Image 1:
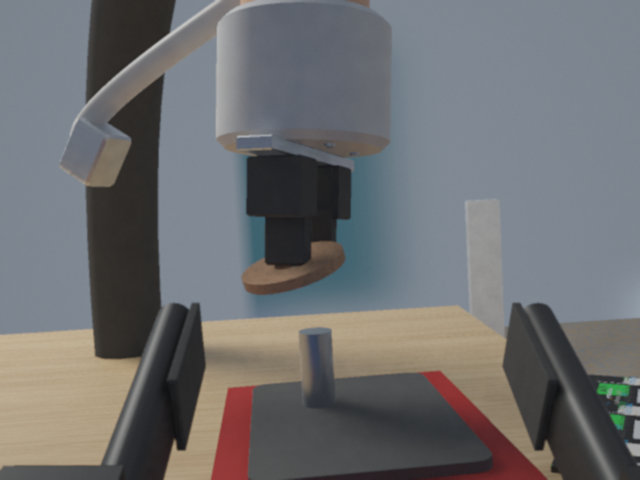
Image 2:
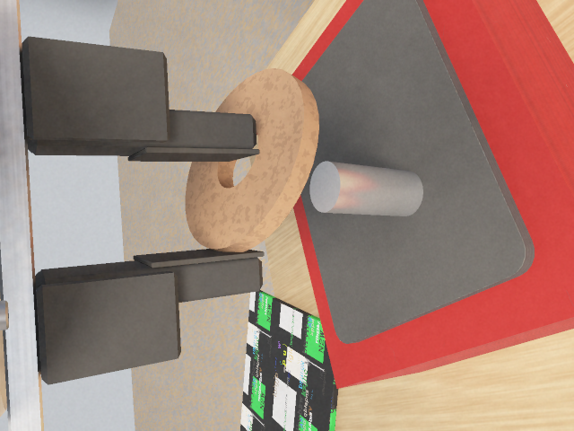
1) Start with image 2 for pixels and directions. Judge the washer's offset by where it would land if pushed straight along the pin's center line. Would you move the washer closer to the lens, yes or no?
No
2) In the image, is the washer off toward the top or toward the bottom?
Top
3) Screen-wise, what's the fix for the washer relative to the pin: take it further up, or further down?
Take it further down on the screen.
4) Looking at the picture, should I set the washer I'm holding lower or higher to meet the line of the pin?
lower
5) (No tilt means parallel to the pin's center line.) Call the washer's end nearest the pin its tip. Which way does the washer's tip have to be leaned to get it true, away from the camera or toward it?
Toward
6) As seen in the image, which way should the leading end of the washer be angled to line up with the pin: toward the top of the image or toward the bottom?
top
